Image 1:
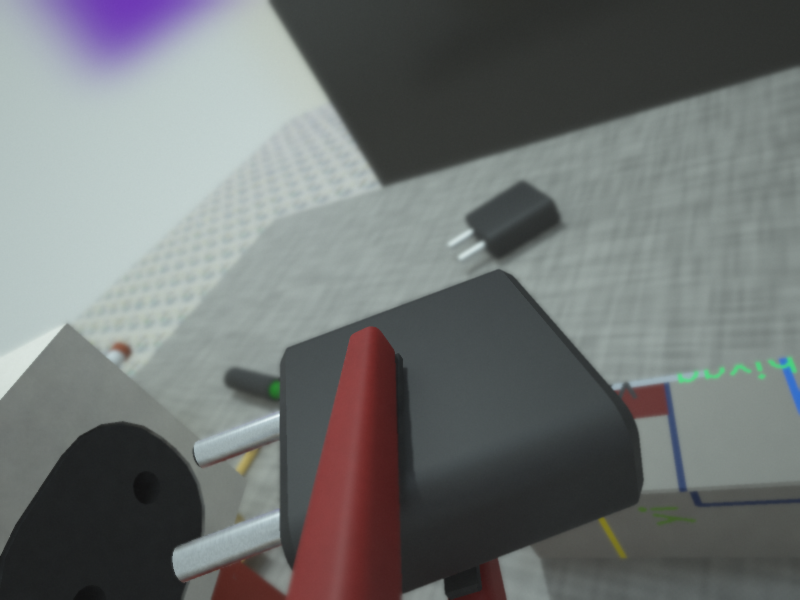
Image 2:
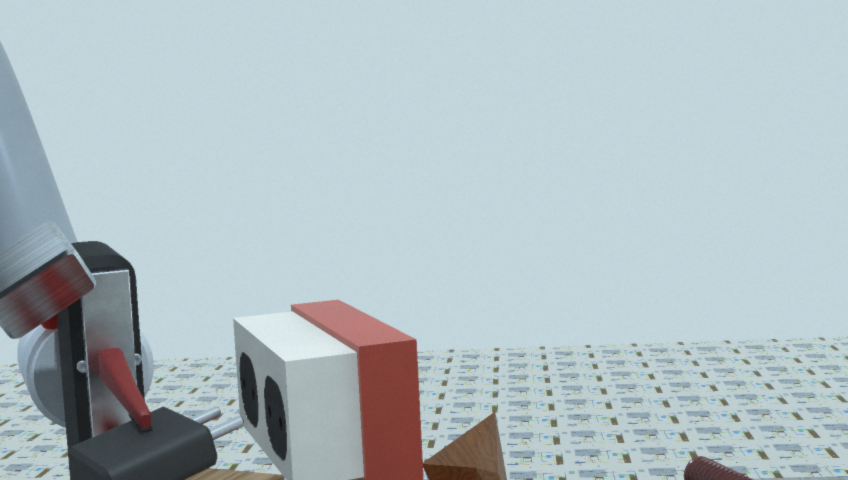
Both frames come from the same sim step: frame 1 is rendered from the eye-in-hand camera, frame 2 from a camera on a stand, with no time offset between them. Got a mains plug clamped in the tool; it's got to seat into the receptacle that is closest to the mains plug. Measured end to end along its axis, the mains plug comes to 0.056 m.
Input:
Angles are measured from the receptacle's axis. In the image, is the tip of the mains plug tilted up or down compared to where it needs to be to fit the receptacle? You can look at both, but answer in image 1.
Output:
down
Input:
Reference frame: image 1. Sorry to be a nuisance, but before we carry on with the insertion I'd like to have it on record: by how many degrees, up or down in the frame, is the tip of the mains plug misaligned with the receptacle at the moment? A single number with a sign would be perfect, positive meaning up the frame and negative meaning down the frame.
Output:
-2.8°
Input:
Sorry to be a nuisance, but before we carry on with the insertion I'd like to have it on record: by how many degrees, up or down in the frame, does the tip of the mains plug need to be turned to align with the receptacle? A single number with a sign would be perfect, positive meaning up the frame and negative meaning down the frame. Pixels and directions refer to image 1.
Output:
+2.8°
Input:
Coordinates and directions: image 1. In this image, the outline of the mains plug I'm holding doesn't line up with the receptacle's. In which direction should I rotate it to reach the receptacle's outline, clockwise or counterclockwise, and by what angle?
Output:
Counterclockwise, 2.2°.
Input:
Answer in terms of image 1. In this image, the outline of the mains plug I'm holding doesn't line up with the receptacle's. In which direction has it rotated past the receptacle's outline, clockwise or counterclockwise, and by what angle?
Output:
Clockwise, 2.2°.
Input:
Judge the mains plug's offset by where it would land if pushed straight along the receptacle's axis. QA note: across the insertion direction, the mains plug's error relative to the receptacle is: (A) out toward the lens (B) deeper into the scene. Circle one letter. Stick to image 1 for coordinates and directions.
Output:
A
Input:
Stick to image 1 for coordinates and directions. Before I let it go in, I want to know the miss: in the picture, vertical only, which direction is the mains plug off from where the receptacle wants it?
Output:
Up
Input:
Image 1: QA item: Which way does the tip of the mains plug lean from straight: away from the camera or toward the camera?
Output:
The tip leans 20.0° toward the camera.
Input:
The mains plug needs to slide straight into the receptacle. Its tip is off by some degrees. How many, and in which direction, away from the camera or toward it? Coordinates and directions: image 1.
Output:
20.0 degrees, toward the camera.
